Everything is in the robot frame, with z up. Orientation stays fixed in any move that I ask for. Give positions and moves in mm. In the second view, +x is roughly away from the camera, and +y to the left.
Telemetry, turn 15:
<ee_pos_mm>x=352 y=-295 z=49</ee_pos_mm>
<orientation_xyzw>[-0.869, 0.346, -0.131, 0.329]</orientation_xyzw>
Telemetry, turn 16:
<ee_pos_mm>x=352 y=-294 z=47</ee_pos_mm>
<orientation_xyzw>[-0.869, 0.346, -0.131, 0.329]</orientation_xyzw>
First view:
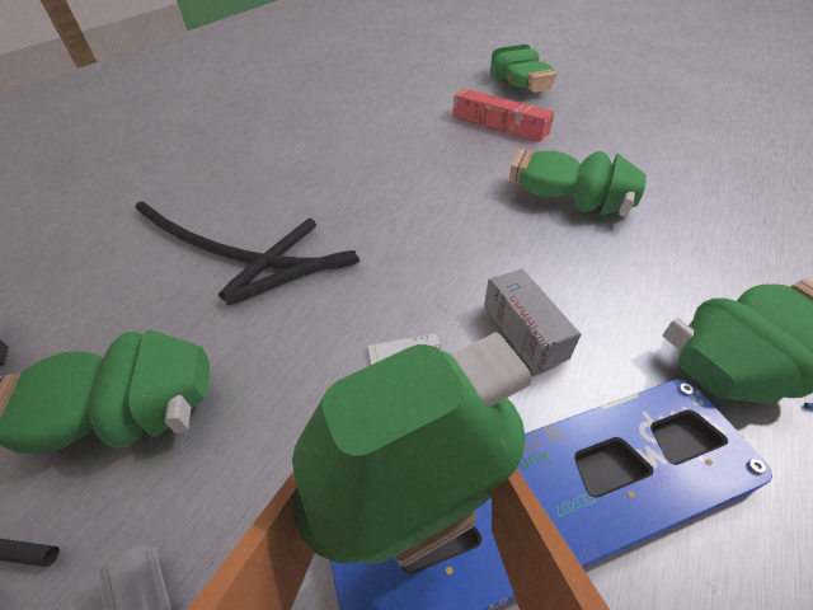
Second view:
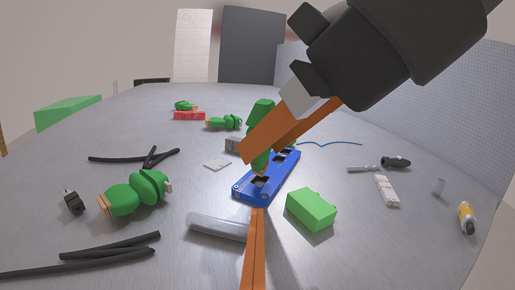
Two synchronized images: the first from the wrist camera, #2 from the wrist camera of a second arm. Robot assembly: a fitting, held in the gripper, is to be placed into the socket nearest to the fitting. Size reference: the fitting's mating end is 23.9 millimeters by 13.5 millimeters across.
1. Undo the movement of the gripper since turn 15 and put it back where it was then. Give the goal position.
x=352 y=-295 z=49
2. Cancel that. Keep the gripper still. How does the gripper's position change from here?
x=0 y=0 z=0
